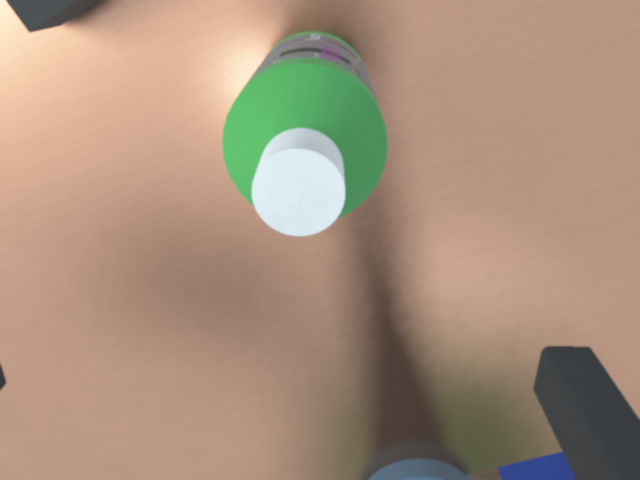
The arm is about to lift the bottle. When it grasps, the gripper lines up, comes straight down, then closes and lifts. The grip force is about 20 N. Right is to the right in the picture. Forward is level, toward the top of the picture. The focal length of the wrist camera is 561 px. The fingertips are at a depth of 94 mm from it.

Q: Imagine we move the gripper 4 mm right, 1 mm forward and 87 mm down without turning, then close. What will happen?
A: It's held firmly, and lifts cleanly.

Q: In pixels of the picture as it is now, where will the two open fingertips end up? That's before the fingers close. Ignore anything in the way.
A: (163, 180) and (456, 183)
